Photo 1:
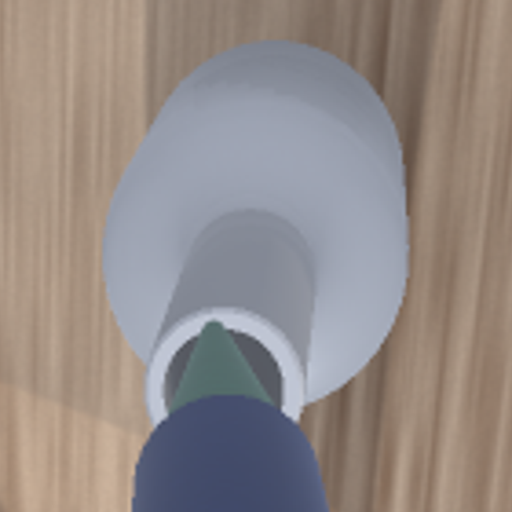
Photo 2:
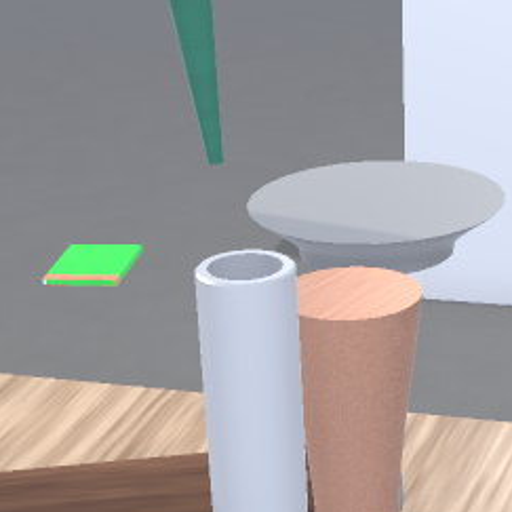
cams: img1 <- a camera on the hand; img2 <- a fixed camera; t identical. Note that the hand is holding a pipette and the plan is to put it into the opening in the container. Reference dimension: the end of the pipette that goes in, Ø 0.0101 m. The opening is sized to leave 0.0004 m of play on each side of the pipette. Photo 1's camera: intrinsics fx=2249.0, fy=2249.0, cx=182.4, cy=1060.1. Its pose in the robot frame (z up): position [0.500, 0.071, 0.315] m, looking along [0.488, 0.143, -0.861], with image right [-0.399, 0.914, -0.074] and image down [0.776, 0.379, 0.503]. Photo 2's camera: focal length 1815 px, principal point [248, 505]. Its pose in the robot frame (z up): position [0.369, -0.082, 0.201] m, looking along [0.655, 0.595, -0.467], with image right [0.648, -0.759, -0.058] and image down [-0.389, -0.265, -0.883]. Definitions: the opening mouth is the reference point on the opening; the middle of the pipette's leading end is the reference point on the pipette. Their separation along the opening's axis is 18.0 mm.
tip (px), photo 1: [213, 333]
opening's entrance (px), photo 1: [223, 391]
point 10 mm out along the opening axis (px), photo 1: [216, 420]
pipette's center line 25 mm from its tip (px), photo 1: [219, 402]
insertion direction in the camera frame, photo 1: [0.07, -0.50, 0.86]
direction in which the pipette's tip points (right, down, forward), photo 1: [0.00, -0.48, 0.88]
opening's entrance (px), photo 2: [245, 266]
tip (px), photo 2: [215, 162]
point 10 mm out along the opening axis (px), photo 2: [240, 198]
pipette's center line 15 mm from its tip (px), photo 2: [198, 50]
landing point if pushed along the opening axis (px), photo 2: [224, 289]
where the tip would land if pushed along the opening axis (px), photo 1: [226, 286]
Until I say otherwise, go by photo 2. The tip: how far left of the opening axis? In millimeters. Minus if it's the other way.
+3.1
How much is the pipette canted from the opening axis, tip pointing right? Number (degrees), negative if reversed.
+5
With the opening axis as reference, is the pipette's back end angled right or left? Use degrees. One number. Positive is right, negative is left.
-5
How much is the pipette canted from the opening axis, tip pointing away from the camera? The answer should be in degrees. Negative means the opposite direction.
0
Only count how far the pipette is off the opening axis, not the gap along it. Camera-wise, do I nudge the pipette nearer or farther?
farther
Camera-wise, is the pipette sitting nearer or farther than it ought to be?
nearer
